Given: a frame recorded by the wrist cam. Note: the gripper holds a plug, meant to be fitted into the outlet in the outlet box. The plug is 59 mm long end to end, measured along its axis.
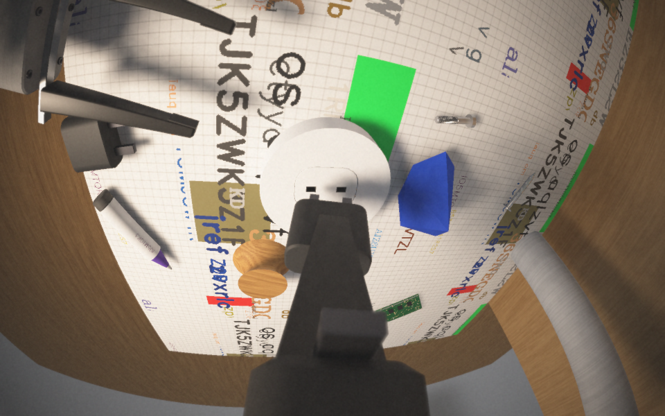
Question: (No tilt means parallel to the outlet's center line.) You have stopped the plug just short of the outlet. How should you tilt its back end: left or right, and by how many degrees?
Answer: Right, 10°
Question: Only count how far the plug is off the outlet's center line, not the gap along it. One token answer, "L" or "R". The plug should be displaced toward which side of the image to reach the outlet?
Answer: L
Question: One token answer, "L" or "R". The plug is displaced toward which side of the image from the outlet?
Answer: R
